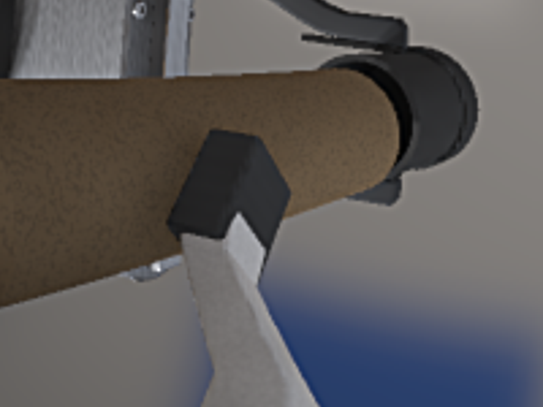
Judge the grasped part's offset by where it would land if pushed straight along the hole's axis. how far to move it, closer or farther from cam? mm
farther, 1.7 mm
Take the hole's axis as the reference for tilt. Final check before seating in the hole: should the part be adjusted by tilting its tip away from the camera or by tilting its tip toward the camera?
It should be adjusted by tilting its tip 3° away from the camera.
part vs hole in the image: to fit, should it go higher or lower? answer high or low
high
